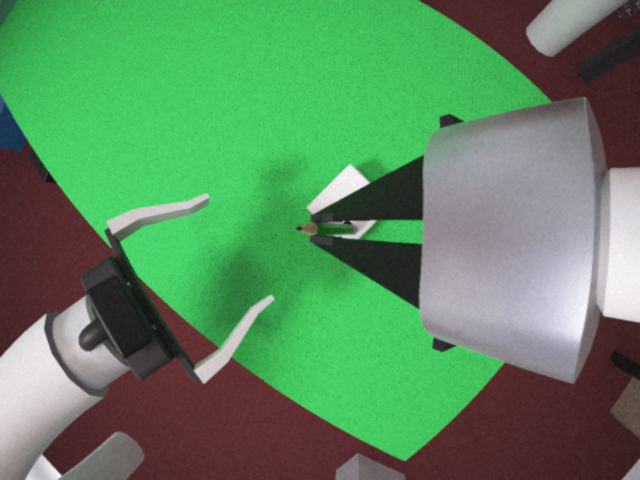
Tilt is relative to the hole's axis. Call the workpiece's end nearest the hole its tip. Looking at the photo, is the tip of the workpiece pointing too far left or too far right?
It's pointing too far right.

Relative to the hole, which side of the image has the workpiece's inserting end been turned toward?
Right

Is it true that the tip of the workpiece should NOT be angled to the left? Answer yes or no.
no

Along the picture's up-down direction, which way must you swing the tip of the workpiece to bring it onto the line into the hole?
Upward

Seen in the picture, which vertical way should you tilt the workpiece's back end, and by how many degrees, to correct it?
Down, 2°

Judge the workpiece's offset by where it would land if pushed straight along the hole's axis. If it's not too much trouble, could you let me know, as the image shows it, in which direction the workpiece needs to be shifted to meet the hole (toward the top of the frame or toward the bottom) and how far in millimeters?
Toward the top of the frame, 3.3 mm

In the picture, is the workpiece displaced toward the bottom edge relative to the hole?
Yes

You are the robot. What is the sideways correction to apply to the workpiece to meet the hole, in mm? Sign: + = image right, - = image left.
-4.9 mm
